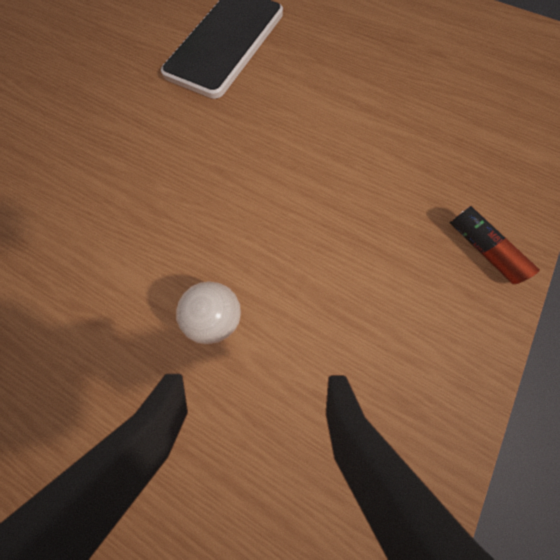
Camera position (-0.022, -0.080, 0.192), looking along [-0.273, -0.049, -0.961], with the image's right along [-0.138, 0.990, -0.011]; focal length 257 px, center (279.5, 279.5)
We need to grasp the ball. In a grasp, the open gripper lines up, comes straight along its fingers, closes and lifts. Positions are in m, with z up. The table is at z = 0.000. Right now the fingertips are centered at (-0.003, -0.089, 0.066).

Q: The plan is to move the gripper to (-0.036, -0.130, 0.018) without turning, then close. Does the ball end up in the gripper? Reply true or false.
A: true

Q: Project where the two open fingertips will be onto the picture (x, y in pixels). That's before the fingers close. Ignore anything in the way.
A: (164, 322) and (259, 323)
